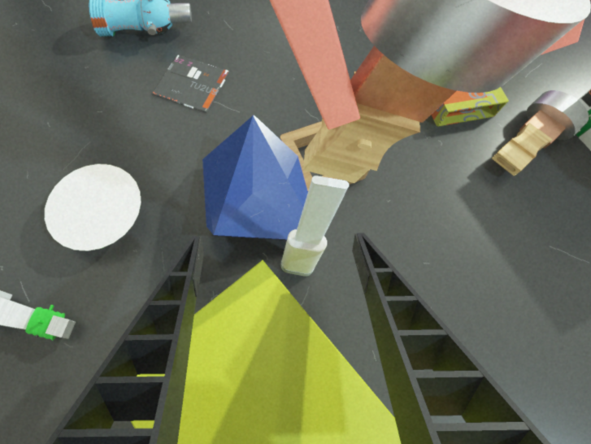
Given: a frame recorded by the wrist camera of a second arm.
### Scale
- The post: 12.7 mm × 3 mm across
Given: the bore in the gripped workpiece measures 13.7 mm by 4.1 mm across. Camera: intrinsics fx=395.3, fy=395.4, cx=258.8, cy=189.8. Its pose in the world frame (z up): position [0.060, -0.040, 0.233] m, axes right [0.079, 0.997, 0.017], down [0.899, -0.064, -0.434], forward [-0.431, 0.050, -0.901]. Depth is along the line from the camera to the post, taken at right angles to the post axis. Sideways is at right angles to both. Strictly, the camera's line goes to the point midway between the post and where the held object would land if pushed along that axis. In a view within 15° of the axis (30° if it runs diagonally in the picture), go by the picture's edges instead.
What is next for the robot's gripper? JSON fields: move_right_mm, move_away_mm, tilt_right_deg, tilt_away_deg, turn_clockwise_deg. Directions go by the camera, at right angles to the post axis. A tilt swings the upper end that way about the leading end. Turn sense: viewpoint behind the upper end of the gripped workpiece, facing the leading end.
{"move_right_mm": 2.0, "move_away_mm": 0.9, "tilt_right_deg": -13, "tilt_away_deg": -5, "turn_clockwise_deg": 3}

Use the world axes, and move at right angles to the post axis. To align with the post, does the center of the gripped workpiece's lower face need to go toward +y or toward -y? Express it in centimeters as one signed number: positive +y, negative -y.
0.22

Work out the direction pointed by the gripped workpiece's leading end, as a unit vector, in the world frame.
[-0.02, -0.24, -0.97]

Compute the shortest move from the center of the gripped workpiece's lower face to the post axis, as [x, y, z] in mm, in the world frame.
[0.1, 2.2, 0.0]

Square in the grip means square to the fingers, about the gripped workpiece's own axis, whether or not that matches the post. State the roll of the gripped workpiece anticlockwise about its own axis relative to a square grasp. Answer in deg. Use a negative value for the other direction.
-20
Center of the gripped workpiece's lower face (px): (329, 166)
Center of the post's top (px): (330, 182)
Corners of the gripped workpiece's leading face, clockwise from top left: (304, 149), (355, 162), (354, 183), (302, 170)
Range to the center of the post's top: 13.8 cm
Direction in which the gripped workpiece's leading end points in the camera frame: [-0.26, 0.42, 0.87]

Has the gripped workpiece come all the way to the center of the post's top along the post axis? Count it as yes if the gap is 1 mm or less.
No
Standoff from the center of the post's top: 1.13 cm
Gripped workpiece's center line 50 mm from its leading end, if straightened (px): (373, 47)
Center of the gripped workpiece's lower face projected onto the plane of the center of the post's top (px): (324, 182)
